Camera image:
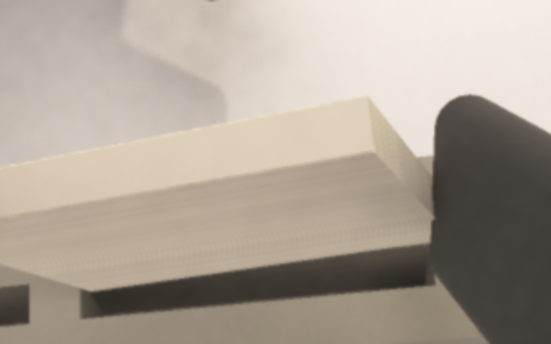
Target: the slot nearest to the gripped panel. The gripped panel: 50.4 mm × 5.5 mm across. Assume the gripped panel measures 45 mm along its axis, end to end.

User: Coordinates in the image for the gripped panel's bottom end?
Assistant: x=259, y=246
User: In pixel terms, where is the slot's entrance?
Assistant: x=252, y=282
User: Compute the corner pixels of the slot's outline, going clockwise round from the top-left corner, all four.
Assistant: x=79, y=278, x=429, y=243, x=436, y=285, x=80, y=319
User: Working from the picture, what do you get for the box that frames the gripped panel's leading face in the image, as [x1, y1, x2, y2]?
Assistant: [89, 195, 453, 291]
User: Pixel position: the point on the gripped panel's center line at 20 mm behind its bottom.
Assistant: x=207, y=217
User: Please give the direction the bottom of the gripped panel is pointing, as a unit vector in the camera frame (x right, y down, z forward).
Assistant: [0.40, 0.23, 0.89]
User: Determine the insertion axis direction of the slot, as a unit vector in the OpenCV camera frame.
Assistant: [0.18, 0.42, 0.89]
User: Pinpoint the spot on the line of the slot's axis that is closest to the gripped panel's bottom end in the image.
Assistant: x=242, y=249
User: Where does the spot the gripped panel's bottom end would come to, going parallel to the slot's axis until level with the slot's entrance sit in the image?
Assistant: x=268, y=278
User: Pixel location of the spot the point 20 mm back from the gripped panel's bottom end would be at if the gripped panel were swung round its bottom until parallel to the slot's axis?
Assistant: x=243, y=186
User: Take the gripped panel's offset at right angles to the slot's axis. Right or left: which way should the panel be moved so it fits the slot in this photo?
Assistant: left
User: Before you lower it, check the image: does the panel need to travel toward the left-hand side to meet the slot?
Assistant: Yes
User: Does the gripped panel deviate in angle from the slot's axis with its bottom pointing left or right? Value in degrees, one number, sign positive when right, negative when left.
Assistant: 15
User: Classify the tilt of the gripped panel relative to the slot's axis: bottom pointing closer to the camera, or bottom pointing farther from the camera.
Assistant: Farther
